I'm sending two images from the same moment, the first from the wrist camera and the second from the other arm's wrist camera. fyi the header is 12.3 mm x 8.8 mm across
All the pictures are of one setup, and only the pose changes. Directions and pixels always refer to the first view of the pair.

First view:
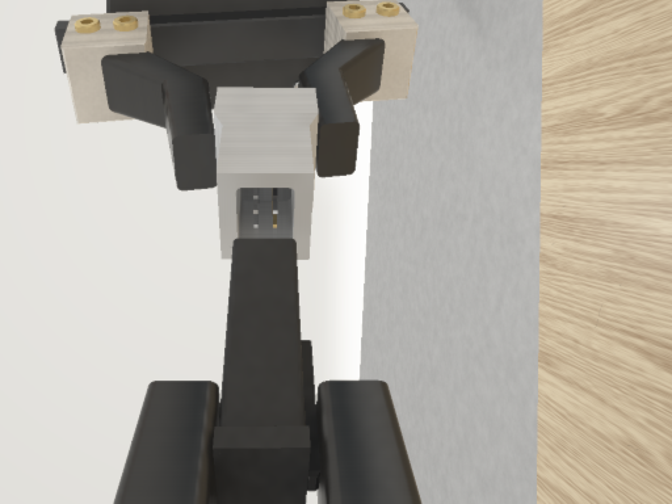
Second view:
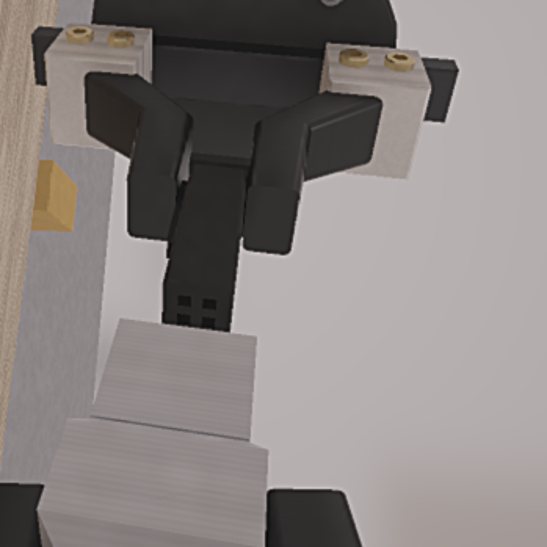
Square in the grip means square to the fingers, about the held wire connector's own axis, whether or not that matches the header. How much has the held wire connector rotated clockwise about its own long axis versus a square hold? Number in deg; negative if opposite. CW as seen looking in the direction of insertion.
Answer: 0

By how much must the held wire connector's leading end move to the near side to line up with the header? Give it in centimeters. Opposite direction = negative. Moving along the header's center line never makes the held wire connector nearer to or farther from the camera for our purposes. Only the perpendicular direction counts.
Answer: 0.00

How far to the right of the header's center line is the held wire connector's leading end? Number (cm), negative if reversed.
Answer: 0.00

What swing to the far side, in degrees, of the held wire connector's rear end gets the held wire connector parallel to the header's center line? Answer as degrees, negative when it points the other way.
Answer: 0
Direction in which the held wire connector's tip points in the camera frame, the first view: [-0.01, -0.54, 0.84]

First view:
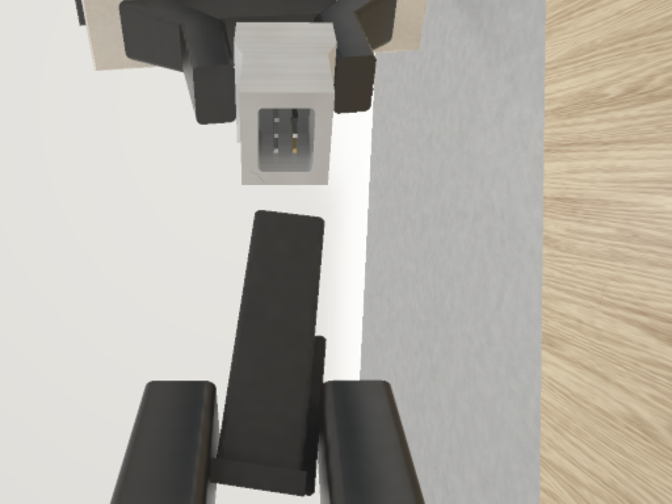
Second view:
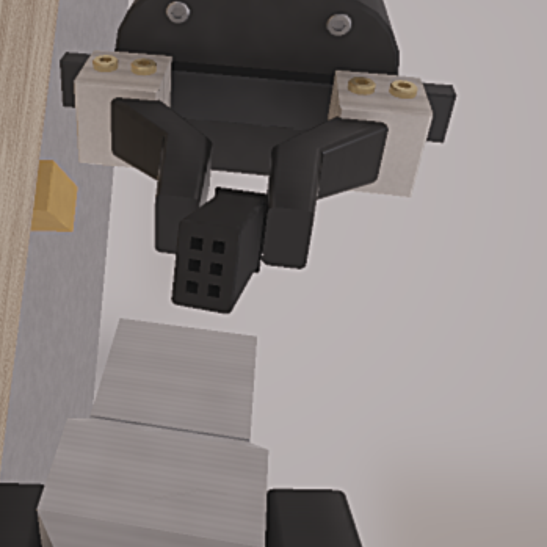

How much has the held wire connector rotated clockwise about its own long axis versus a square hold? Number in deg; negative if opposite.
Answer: -1

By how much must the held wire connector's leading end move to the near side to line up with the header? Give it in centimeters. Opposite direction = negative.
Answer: -0.01

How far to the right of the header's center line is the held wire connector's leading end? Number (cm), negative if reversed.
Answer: 0.00

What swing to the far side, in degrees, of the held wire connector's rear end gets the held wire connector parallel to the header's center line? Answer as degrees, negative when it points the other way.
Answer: -25
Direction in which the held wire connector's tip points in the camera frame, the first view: [0.13, -0.84, 0.53]

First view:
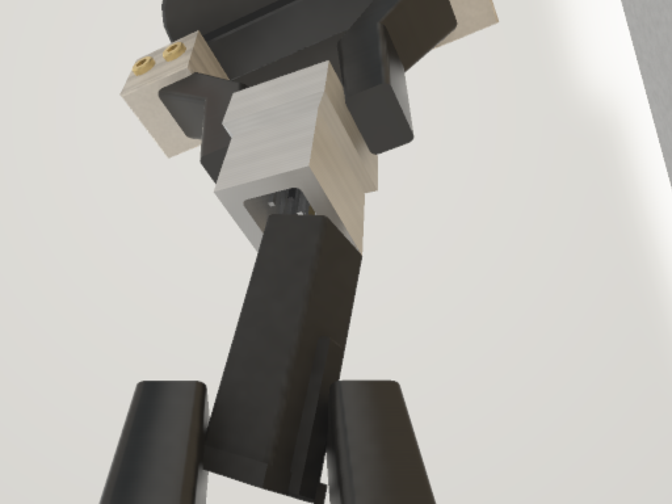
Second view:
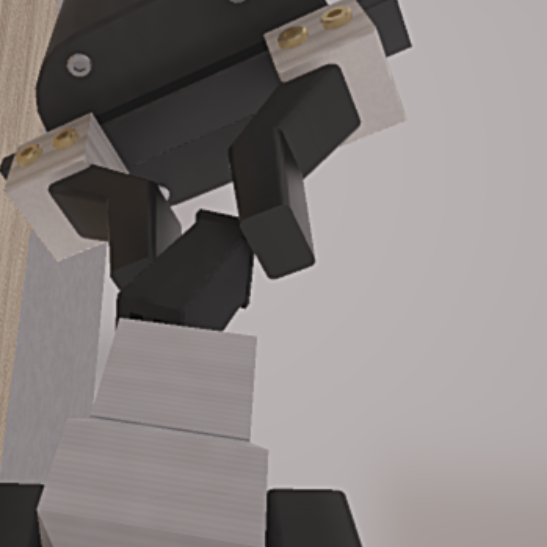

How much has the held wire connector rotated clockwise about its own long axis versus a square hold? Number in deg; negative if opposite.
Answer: -30

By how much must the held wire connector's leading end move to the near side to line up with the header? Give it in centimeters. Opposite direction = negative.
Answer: -0.33

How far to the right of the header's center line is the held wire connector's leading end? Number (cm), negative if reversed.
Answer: 0.38

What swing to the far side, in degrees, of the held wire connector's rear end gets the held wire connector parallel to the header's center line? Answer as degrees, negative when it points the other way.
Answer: -20
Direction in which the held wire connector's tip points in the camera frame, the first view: [0.26, -0.81, 0.52]
